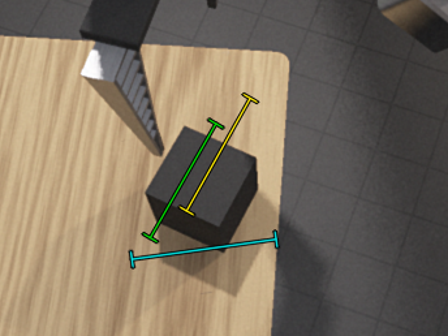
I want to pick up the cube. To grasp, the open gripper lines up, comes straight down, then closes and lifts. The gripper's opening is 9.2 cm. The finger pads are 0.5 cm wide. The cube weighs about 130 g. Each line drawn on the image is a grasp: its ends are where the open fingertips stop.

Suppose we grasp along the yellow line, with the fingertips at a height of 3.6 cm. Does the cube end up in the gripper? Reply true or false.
false
